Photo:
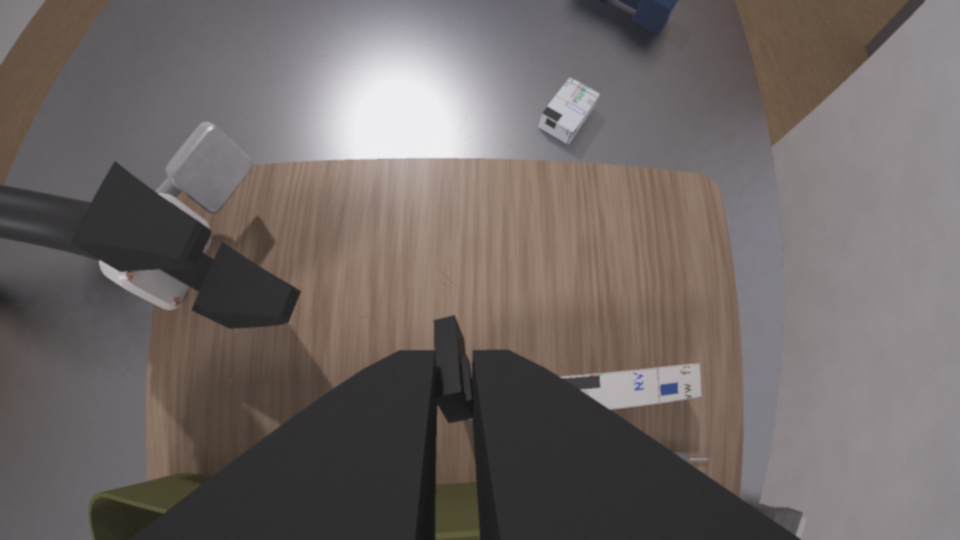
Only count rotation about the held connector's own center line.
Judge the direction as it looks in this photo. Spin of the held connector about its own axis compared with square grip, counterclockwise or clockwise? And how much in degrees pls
counterclockwise, 16°
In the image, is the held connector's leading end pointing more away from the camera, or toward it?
away
